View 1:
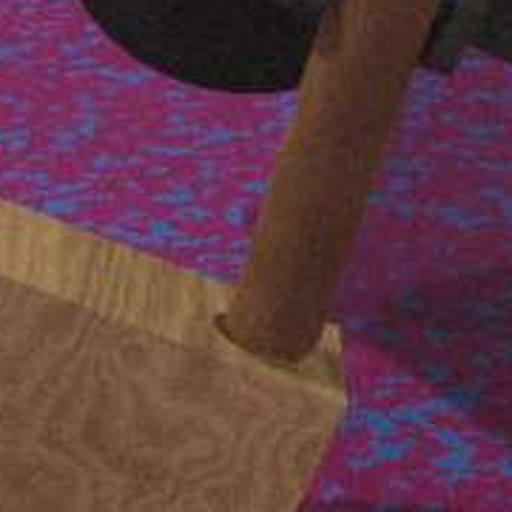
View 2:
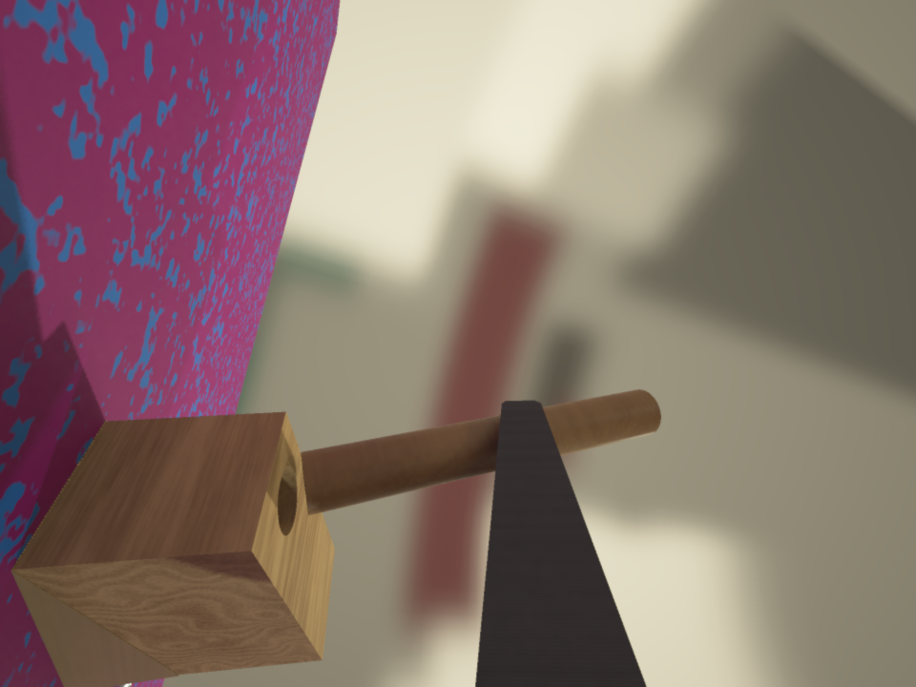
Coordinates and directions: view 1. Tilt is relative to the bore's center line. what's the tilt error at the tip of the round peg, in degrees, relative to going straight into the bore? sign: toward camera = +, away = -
-16.3°

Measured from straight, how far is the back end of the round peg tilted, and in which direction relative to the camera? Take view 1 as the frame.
16.3°, toward the camera

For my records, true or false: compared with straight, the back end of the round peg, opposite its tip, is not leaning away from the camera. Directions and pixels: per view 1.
True

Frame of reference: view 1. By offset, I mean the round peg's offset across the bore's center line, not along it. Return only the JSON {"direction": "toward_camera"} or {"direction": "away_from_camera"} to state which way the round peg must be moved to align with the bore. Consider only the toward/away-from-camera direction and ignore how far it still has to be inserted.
{"direction": "away_from_camera"}

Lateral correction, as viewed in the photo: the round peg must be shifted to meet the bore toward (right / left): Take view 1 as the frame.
Left

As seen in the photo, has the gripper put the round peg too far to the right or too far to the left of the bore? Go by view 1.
It has put it too far to the right.

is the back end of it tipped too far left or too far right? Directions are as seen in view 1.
left
